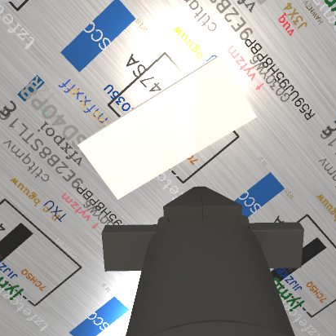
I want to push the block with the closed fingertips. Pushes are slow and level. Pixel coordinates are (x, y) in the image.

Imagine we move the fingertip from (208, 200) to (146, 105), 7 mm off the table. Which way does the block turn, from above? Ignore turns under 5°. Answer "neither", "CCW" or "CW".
CW
